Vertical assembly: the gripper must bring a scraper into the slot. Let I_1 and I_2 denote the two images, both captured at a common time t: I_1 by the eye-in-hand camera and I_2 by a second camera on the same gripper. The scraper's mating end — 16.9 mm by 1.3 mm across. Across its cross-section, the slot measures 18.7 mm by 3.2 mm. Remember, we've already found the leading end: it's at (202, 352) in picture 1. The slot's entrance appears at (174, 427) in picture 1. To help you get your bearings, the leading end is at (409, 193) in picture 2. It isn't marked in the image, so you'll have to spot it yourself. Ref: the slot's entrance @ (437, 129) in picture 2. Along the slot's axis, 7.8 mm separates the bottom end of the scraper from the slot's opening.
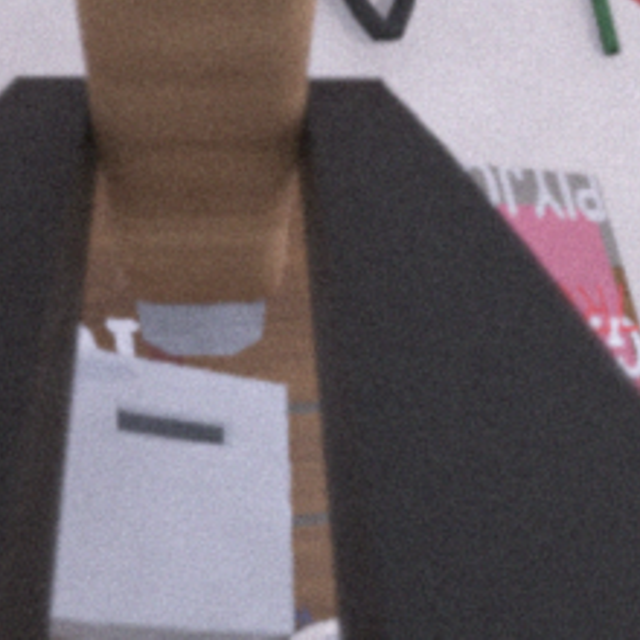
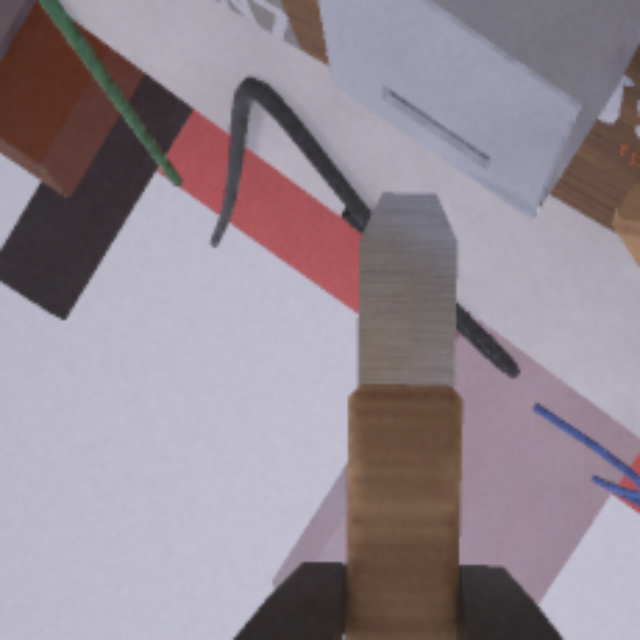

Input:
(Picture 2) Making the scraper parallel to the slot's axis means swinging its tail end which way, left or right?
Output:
left
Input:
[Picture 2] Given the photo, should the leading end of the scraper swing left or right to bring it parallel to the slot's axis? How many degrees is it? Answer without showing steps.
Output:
right, 31°
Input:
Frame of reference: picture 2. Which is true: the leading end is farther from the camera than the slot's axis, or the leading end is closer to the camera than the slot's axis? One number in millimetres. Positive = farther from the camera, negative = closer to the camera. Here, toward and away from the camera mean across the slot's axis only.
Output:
9.7
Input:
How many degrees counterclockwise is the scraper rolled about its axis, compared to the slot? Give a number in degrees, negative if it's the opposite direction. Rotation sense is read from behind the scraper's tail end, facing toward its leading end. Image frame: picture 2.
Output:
0
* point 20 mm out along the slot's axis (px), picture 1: (248, 394)
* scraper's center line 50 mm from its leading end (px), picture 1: (199, 202)
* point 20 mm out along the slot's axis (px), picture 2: (369, 237)
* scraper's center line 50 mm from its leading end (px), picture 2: (404, 487)
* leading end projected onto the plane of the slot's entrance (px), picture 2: (434, 154)
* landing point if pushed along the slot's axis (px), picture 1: (176, 366)
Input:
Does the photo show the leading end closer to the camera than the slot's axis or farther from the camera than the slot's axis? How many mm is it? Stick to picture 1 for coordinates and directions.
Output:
farther, 5.2 mm
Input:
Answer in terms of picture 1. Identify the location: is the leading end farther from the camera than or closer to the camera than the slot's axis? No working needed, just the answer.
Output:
farther
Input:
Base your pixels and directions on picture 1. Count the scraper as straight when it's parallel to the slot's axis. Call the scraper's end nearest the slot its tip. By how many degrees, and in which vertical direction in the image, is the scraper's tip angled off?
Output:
16° down
